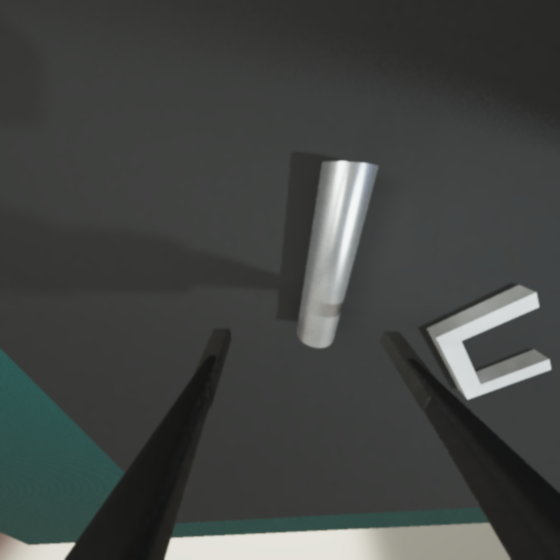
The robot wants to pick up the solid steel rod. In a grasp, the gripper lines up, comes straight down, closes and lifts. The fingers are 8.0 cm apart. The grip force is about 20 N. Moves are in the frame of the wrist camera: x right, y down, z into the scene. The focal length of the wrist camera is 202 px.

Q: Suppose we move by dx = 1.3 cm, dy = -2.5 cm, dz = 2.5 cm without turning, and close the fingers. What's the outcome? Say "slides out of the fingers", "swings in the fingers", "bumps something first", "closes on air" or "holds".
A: holds
